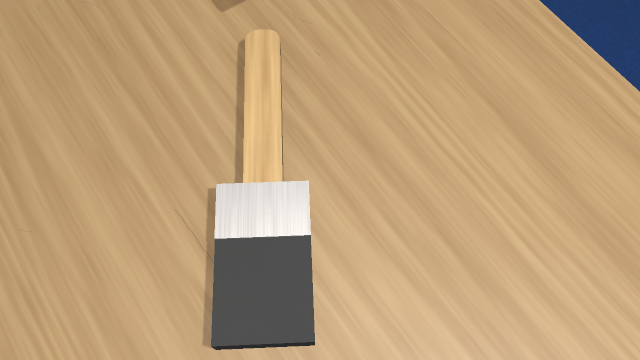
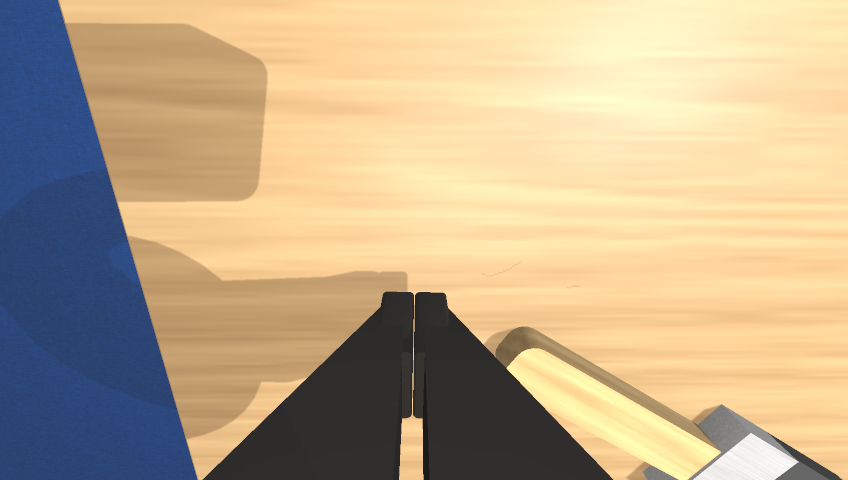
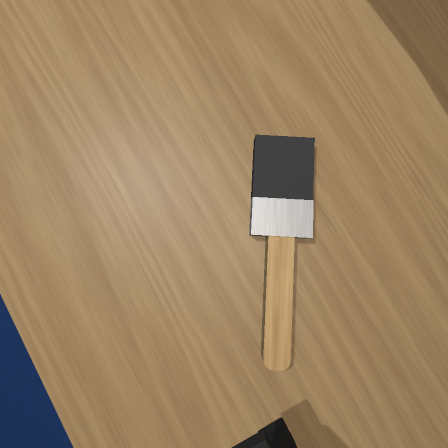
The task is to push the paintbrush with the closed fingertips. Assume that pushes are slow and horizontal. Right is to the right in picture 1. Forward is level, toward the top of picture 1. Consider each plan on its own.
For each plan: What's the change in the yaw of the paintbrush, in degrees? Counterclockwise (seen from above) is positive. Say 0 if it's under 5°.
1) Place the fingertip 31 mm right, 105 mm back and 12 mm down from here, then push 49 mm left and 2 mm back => 33
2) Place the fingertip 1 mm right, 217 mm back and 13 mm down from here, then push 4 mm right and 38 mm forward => 0
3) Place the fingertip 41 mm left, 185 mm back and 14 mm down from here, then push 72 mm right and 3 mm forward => 31
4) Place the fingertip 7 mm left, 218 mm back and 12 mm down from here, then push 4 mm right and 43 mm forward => 0
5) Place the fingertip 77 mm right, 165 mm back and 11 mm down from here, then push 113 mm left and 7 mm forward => -46
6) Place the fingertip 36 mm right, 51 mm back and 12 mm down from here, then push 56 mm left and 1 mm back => 22
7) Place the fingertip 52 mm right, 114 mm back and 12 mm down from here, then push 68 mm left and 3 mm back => 30
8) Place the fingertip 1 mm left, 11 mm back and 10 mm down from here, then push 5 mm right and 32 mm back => 0
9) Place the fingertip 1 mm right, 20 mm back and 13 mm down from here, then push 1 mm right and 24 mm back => 0
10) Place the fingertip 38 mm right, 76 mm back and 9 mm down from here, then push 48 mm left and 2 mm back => 21
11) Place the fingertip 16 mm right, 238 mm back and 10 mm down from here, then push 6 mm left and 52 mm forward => 0
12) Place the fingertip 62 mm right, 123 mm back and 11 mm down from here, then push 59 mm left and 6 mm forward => 24
